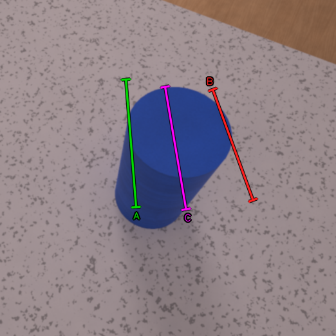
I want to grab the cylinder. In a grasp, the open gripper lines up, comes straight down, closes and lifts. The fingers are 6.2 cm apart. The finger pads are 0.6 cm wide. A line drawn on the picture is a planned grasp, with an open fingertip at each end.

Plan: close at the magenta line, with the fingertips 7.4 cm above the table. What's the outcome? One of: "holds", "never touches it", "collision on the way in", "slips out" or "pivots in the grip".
holds
